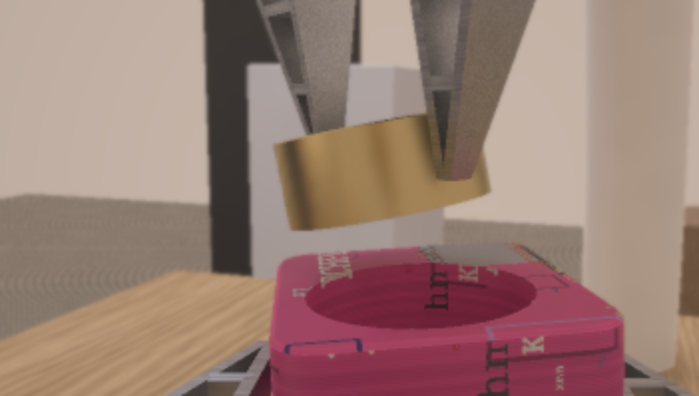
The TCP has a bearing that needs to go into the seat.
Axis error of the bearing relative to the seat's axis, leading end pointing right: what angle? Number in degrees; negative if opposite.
9
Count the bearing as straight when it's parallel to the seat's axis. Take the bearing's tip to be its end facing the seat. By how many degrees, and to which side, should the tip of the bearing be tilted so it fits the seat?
9° to the left
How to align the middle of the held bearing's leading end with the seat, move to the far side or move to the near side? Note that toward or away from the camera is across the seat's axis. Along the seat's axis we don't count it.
near side
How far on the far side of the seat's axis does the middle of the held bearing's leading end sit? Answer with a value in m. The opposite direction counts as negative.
0.0163
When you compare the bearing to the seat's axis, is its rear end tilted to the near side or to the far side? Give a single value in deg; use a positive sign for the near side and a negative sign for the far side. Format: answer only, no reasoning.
-5
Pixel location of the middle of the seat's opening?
(420, 290)
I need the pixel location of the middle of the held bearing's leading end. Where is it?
(390, 208)
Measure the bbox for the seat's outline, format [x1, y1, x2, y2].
[305, 263, 536, 328]
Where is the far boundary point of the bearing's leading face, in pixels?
(393, 200)
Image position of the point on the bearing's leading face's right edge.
(490, 189)
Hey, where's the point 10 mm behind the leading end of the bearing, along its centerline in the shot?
(381, 162)
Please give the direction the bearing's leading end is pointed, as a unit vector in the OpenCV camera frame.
[0.19, 0.98, 0.07]
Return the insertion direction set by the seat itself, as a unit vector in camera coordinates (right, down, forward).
[0.03, 0.99, 0.15]
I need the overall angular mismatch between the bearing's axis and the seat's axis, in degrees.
10
